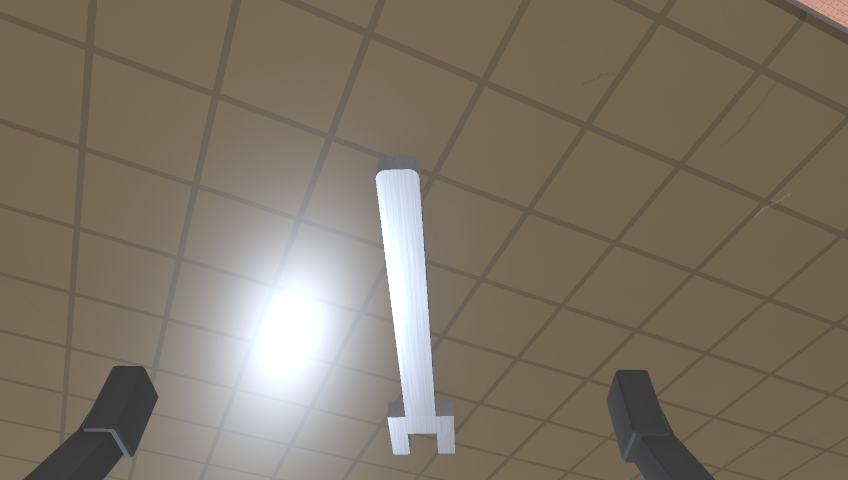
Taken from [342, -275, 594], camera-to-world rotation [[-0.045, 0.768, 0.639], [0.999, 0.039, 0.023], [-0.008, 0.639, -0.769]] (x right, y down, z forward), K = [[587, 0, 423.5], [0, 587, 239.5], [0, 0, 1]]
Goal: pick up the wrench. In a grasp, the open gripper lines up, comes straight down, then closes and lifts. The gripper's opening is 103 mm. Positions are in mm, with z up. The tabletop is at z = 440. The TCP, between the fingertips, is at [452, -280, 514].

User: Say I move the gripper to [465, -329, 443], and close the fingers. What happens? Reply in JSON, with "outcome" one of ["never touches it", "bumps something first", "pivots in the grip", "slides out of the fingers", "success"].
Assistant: {"outcome": "bumps something first"}

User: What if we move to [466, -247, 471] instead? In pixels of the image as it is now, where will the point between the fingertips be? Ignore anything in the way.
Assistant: [502, 296]

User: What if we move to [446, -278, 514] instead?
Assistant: [392, 365]

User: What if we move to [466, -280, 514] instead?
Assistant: [381, 418]
